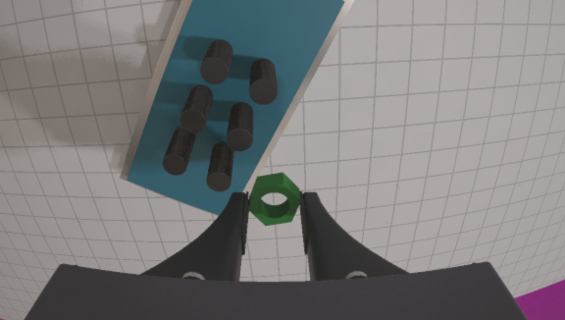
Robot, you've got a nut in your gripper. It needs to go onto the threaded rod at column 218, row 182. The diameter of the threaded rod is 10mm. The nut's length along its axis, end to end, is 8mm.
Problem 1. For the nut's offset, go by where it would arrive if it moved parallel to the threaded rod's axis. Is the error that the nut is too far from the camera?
No

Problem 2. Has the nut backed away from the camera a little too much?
No
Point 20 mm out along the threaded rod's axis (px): [213, 216]
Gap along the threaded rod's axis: 0.91 cm
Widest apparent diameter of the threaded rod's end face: 25 px
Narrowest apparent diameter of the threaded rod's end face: 20 px

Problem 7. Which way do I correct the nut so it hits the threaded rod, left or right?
left

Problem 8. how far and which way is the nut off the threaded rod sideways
20.8 mm right
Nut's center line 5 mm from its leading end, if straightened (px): [274, 201]
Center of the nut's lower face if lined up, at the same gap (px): [216, 197]
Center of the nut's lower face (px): [274, 192]

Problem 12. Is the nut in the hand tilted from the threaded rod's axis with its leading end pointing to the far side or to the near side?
Far side
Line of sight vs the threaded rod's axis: 37°
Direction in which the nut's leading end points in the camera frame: [0.00, -0.28, 0.96]
